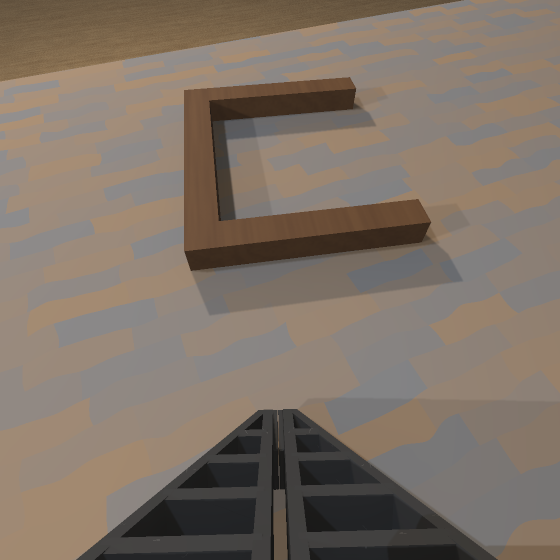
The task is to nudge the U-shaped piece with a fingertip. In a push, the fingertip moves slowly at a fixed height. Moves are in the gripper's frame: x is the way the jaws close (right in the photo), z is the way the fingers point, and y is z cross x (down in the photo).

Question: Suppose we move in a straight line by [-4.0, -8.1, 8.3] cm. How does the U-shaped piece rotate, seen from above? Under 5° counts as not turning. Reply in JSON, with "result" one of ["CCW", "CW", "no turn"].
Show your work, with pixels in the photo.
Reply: The push goes from [278, 426] to [195, 189].
In the photo, it goes mostly up.
The center of mass is at [258, 157].
The push's line passes left of the center of mass.
Pushing up, left of the center of mass, turns it clockwise.
Answer: {"result": "CW"}
